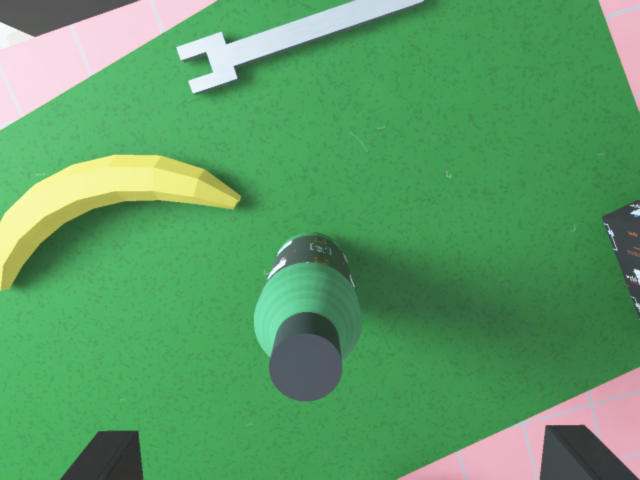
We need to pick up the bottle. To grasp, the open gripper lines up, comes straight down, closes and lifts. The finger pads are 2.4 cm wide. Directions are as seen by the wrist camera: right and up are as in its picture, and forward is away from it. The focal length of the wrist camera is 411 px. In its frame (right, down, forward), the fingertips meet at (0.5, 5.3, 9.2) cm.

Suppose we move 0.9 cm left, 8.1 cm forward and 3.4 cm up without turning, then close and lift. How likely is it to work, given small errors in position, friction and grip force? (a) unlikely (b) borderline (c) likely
a

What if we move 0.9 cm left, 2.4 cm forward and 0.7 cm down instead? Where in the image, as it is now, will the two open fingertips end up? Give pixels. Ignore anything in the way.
(146, 454) and (461, 450)

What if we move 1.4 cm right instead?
(208, 476) and (602, 471)

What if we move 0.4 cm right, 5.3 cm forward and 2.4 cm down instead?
(219, 459) and (470, 455)
